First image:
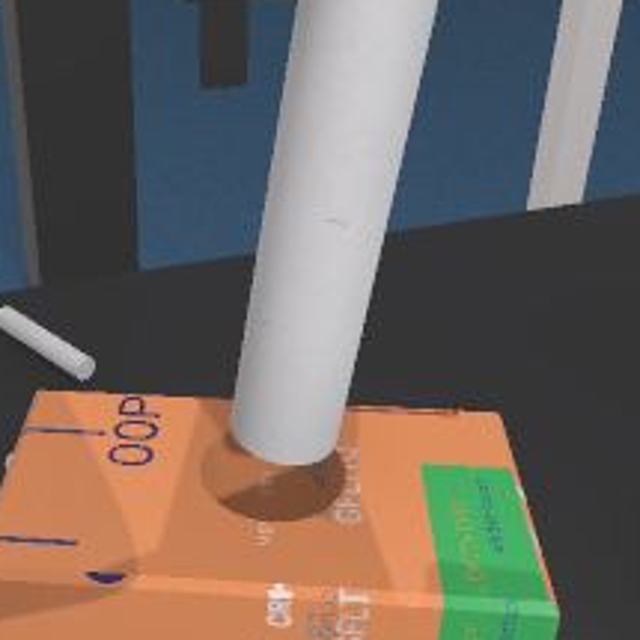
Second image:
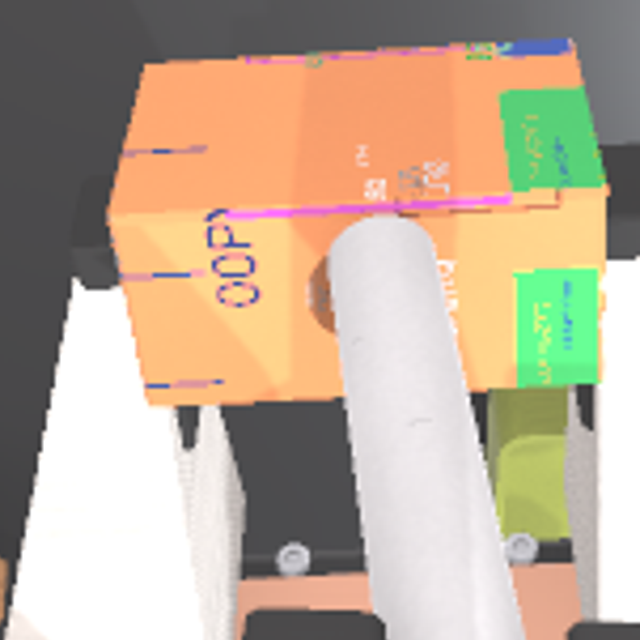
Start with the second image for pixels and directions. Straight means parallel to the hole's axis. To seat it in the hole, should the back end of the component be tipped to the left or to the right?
left
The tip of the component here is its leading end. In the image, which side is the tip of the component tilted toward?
Left
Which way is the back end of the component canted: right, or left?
It's canted right.
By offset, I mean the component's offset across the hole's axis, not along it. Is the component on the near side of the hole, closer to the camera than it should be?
Yes
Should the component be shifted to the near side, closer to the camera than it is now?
No
